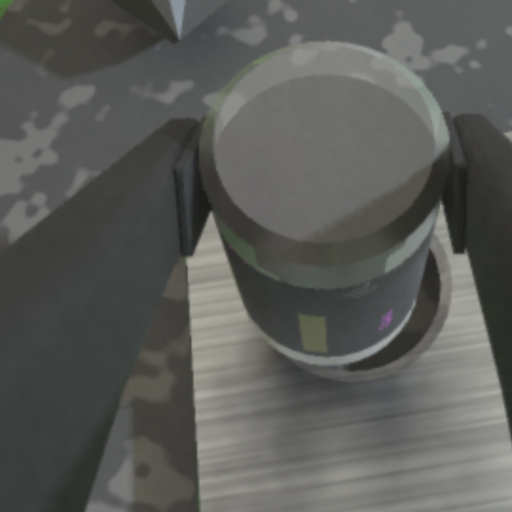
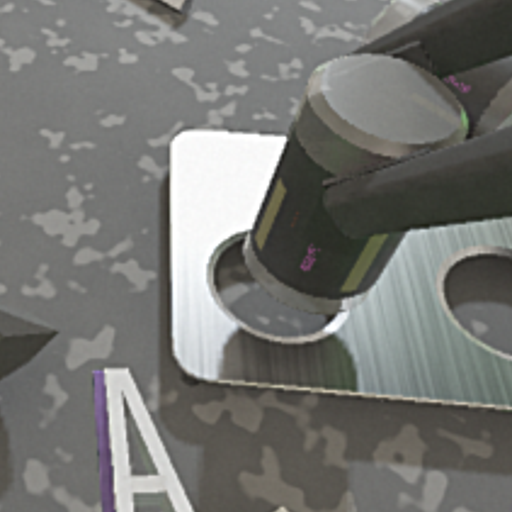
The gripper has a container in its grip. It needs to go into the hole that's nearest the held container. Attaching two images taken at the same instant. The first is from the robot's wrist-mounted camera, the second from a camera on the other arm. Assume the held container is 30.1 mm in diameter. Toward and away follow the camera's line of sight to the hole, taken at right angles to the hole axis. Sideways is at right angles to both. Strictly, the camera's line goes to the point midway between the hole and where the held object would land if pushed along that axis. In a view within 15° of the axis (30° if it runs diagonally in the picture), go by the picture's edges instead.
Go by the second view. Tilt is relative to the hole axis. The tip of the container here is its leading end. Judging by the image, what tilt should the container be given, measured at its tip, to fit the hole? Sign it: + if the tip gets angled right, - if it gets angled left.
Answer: 2°
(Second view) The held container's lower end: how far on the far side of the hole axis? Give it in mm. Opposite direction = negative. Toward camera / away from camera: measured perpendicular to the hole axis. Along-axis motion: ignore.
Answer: -3
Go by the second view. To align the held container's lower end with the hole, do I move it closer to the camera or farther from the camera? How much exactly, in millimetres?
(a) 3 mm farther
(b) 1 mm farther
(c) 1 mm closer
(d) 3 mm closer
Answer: a
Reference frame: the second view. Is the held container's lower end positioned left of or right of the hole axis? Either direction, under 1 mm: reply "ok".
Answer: Right
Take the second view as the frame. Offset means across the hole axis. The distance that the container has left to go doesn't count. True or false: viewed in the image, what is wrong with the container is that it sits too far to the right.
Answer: True
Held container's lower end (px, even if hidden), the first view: [329, 277]
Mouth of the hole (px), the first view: [352, 280]
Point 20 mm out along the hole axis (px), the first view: [351, 236]
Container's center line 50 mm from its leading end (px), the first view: [324, 141]
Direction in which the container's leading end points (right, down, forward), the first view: [0.00, 0.51, 0.86]
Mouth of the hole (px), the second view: [278, 281]
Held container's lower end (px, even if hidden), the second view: [305, 267]
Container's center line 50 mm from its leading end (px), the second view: [388, 100]
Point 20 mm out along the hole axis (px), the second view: [299, 228]
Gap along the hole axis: 12 mm
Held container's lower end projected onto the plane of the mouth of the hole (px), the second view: [293, 296]
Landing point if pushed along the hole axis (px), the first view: [331, 301]
